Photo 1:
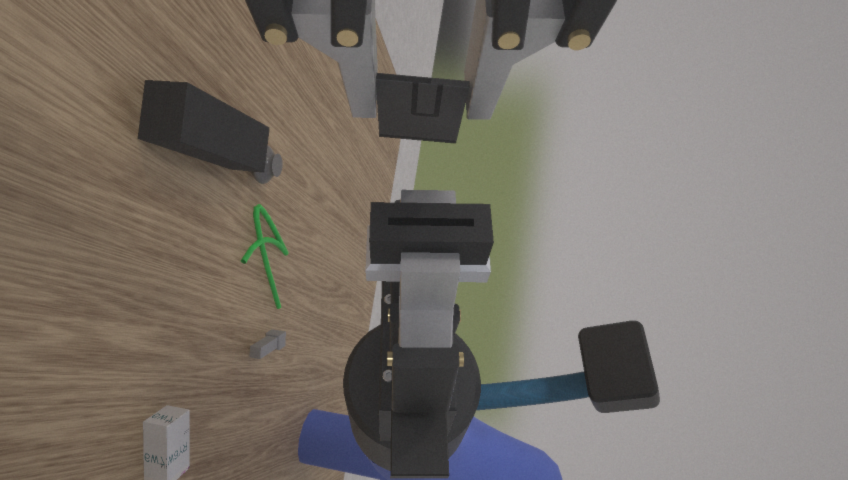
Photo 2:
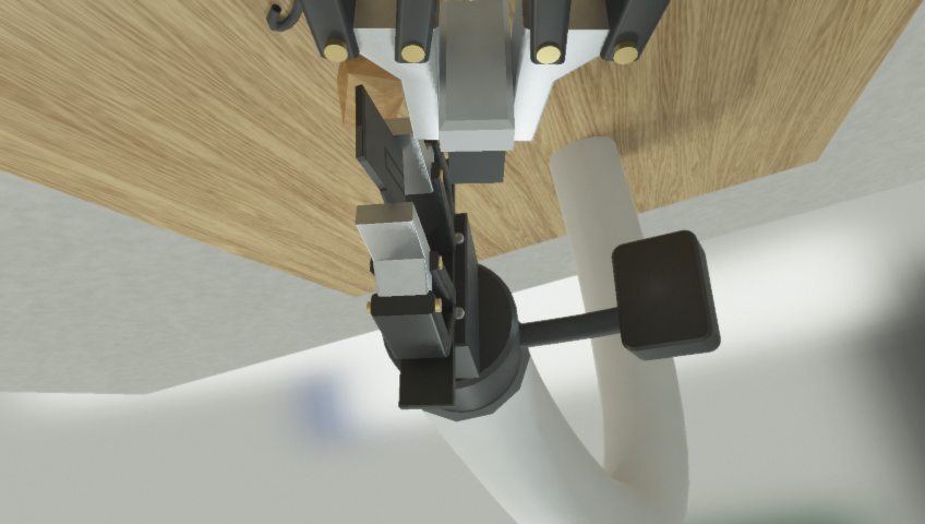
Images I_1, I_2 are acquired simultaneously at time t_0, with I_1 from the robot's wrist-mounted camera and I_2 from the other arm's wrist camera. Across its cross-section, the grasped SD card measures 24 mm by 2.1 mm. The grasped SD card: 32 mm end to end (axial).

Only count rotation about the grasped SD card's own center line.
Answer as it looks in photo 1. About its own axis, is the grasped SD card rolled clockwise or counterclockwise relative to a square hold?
Clockwise
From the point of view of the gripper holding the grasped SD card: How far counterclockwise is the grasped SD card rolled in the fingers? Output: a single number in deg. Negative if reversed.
-5
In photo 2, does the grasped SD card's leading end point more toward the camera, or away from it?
Toward
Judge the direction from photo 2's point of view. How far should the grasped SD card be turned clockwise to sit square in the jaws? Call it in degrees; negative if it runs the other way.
5
